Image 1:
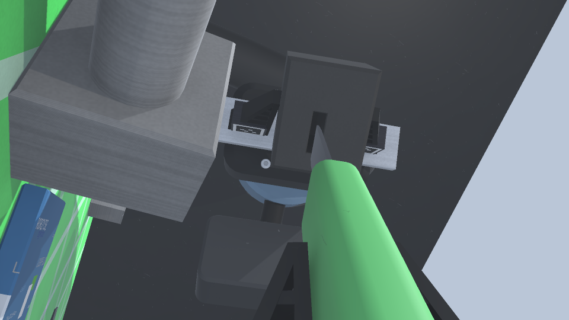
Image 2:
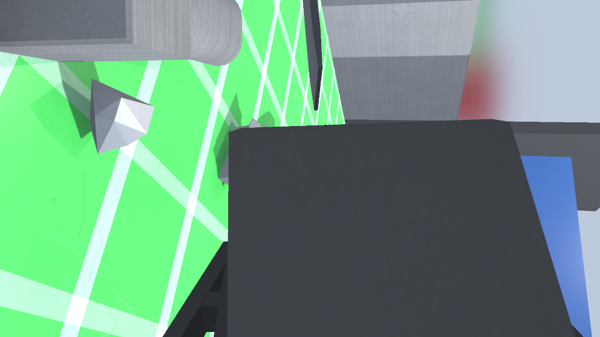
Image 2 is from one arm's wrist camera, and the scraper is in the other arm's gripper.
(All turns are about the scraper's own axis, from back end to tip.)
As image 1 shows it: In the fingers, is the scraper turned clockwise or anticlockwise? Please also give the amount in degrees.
clockwise, 9.5 degrees
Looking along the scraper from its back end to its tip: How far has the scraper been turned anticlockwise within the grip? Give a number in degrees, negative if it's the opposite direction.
-9.5
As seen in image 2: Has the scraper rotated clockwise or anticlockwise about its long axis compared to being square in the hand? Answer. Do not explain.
anticlockwise
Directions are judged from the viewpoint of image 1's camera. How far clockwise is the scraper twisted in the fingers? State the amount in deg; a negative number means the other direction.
9.5
